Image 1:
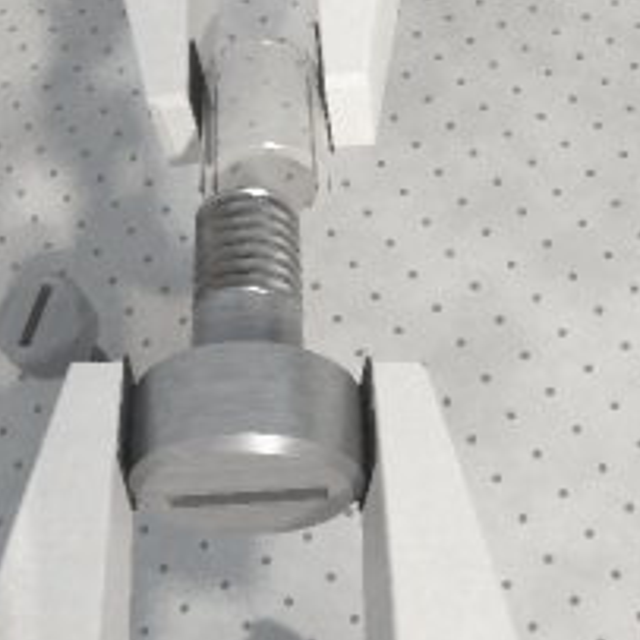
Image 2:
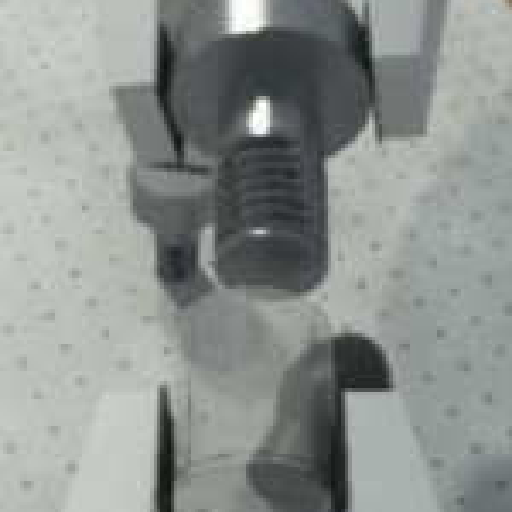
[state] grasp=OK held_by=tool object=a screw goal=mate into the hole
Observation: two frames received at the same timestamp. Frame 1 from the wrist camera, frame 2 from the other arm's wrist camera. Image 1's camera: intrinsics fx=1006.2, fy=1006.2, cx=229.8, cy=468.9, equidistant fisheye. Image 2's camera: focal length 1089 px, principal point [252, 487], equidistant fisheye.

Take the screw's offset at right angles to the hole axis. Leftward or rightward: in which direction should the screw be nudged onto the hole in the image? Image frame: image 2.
Leftward
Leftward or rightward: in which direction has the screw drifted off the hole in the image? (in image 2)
Rightward
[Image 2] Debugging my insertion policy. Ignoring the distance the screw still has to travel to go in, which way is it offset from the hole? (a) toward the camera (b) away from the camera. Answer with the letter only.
a
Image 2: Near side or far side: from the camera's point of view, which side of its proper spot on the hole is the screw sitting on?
Near side
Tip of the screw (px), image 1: [247, 217]
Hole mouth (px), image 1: [265, 189]
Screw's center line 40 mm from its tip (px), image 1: [247, 460]
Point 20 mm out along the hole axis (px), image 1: [268, 294]
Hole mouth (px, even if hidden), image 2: [252, 330]
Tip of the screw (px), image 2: [271, 270]
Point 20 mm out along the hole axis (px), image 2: [252, 212]
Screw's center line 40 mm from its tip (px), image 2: [270, 65]
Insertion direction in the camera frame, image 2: [0.00, 0.90, -0.43]
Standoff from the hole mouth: 7.6 mm
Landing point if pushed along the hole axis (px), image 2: [271, 317]
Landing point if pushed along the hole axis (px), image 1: [247, 179]
